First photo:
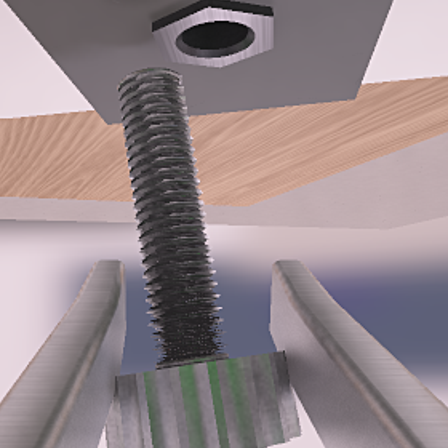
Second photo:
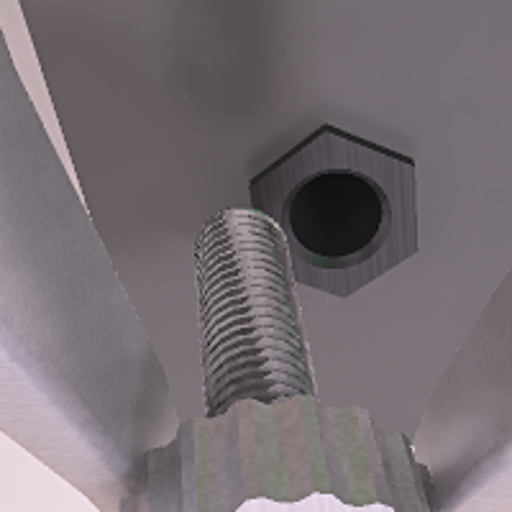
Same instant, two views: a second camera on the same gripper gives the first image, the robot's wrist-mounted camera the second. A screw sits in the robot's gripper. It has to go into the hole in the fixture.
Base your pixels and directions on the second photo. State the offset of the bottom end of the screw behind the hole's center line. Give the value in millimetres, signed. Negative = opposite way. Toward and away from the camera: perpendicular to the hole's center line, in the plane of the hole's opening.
-1.8
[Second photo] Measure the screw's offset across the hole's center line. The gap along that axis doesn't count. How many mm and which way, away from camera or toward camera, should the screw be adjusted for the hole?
1.8 mm away from the camera.
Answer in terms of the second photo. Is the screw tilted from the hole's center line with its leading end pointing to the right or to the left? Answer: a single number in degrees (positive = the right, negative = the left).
-6
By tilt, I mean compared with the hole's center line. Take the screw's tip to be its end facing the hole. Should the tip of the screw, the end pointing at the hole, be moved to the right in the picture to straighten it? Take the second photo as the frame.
Yes
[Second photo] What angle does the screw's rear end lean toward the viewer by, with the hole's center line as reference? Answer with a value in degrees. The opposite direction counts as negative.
4
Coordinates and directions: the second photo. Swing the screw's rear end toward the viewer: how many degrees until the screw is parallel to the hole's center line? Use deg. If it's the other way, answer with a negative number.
-4
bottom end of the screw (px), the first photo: (149, 82)
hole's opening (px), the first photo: (215, 40)
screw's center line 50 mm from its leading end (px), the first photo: (174, 246)
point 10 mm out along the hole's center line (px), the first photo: (217, 71)
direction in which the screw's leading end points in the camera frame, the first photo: [-0.14, -0.94, 0.30]
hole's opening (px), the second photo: (335, 221)
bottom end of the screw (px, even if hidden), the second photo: (240, 249)
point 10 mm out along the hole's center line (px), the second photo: (337, 247)
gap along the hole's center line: 13.3 mm
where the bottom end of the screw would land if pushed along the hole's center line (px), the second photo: (242, 214)
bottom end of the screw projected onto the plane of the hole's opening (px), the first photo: (147, 41)
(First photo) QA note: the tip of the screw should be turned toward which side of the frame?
Right
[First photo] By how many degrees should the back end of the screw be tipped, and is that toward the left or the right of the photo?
6°, toward the left.
